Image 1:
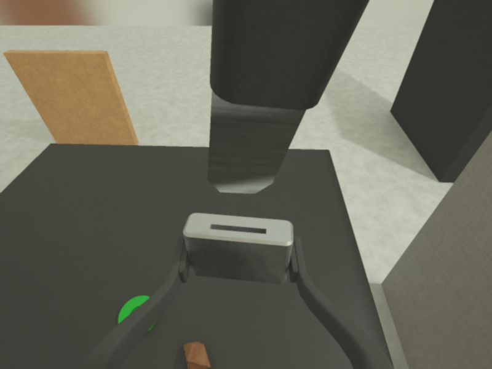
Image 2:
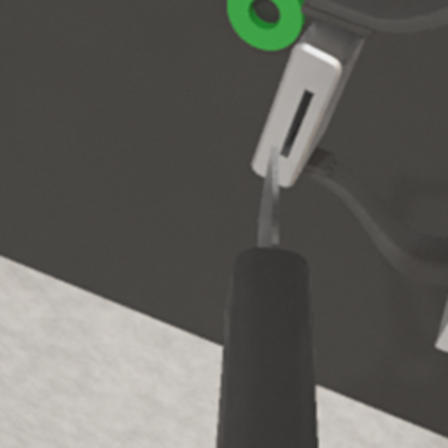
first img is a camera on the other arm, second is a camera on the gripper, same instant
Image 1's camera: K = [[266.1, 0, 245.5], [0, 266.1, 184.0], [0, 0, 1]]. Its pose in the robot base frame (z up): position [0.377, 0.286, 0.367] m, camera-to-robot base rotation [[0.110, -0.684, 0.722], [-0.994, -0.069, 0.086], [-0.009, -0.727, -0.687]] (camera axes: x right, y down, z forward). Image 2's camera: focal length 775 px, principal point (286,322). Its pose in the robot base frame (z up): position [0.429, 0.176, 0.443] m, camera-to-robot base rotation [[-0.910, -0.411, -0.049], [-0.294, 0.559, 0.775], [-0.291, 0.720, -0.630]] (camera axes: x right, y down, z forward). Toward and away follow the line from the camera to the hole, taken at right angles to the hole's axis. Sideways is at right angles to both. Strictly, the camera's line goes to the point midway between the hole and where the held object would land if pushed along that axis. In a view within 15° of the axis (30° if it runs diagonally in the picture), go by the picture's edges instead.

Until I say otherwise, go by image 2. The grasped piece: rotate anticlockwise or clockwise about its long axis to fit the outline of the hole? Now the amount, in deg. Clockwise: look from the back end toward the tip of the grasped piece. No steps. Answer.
clockwise, 9.3 degrees
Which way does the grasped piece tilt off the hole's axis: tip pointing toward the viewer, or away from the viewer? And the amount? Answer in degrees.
away, 13.7 degrees
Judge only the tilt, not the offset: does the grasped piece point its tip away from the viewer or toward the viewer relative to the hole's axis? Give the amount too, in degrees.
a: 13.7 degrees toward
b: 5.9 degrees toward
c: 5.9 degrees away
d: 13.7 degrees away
d
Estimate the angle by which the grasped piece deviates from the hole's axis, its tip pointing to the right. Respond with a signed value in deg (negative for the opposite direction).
-16.4
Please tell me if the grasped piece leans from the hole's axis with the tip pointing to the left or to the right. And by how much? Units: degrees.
left, 16.4 degrees
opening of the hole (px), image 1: (238,228)
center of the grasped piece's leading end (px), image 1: (237,192)
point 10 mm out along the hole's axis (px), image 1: (237,210)
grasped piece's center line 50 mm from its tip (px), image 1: (272,52)
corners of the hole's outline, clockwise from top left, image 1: (211,223), (266,228), (266,234), (209,229)
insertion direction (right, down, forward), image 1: [0.00, 0.77, 0.64]
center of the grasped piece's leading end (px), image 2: (268,166)
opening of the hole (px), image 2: (295,125)
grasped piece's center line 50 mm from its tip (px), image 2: (266,312)
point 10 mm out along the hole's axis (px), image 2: (281,147)
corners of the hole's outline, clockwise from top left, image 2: (304,88), (314,93), (287,158), (279,154)
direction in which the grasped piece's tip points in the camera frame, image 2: [-0.01, -0.68, 0.73]
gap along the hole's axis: 18.3 mm
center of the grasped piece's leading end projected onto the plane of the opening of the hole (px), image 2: (295,125)
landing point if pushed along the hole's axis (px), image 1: (238,228)
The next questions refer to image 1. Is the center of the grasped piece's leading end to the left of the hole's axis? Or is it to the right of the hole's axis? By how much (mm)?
0.0 mm
